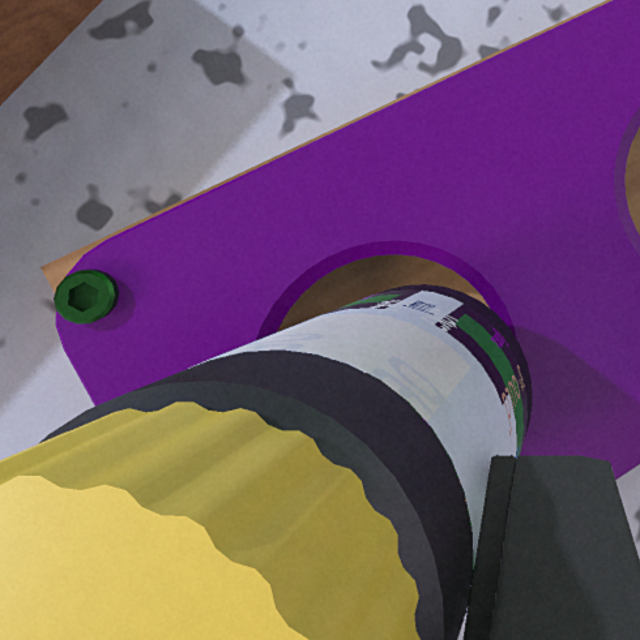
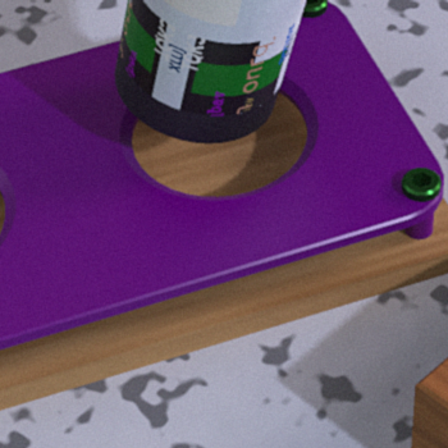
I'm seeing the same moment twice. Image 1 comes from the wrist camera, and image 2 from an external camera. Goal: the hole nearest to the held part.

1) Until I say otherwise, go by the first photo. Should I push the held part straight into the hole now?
Not yet. Tilt the held part's rear end 14° right, pivoting on its leading end. Shift the held part 4.4 mm left and 1.8 mm up in the image. Then slide it straight in.
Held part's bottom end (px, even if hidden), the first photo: (423, 394)
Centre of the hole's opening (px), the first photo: (389, 371)
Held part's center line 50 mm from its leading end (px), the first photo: (249, 577)
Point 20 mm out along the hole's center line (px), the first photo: (384, 407)
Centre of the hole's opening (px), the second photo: (218, 128)
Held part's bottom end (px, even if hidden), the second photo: (193, 91)
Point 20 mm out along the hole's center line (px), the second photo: (212, 41)
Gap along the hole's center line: 6.6 mm
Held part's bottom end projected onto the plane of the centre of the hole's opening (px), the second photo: (196, 119)
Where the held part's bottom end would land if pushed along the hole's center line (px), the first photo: (422, 383)
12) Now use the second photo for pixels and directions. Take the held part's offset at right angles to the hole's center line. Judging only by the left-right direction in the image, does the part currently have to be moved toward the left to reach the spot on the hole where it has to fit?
No
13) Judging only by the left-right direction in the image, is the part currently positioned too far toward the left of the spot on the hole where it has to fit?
Yes
